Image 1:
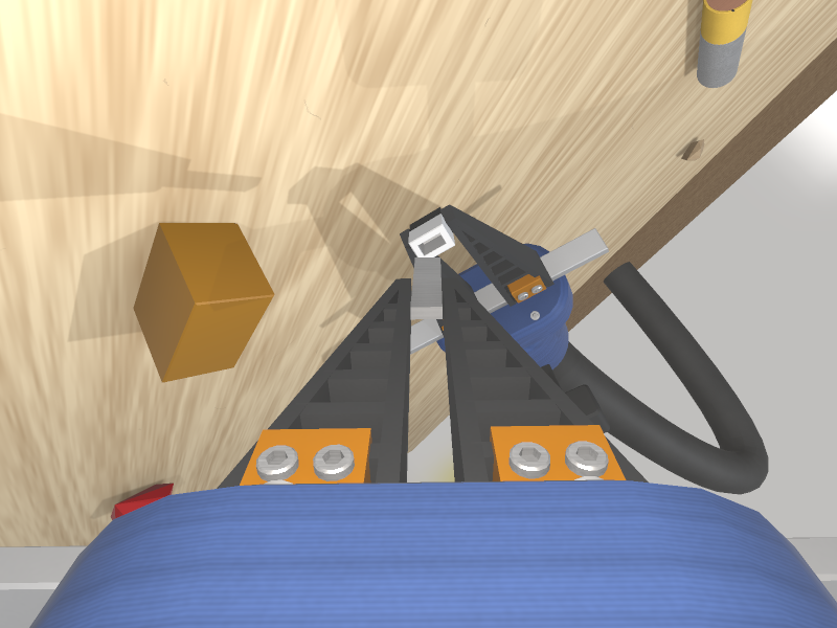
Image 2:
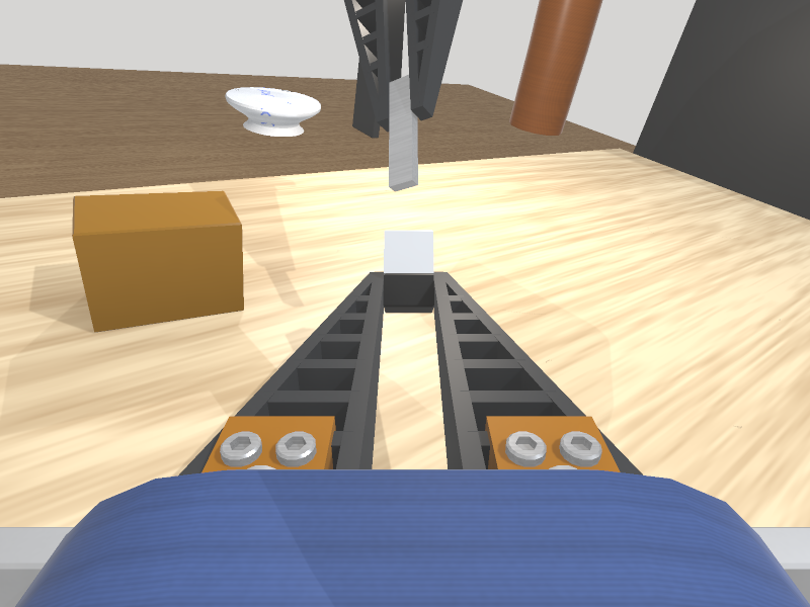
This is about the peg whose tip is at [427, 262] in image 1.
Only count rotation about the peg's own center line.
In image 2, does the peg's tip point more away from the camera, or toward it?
toward

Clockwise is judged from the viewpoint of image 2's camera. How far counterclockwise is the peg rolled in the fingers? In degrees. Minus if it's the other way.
0
